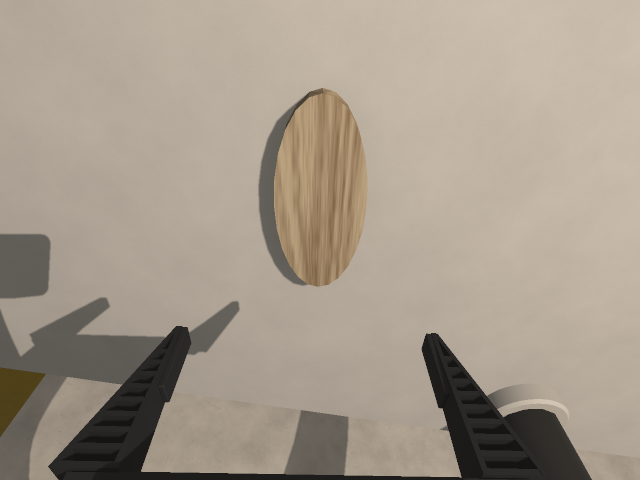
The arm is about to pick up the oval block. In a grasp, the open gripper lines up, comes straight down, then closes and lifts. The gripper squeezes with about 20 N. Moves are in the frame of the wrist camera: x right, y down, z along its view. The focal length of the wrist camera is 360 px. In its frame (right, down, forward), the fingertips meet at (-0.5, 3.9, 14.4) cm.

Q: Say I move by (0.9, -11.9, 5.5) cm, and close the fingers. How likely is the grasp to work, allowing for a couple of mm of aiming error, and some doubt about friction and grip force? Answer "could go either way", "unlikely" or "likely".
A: unlikely

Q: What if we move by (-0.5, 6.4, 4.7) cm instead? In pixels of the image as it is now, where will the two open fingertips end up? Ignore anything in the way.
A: (212, 433) and (388, 436)

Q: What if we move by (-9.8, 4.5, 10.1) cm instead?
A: (99, 361) and (237, 365)
